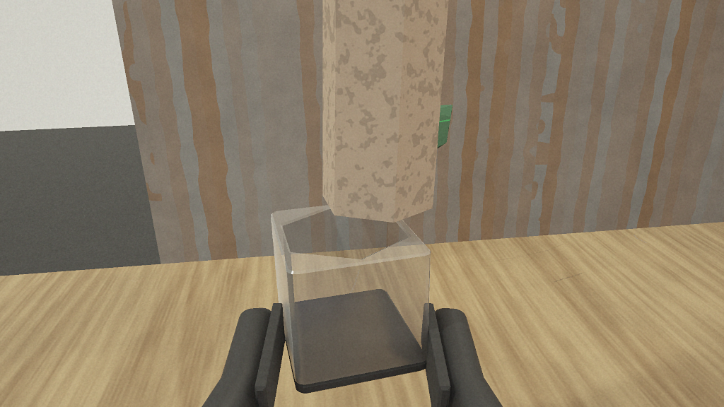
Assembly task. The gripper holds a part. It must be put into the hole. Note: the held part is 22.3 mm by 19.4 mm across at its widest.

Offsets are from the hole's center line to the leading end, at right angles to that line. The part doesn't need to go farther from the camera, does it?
No, it doesn't.
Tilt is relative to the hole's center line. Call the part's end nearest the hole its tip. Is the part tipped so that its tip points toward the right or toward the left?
Its tip points toward the left.
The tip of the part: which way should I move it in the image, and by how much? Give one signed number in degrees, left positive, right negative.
-2.7°
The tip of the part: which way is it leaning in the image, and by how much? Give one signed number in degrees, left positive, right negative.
2.7°
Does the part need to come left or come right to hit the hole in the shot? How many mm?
Left, 6.6 mm
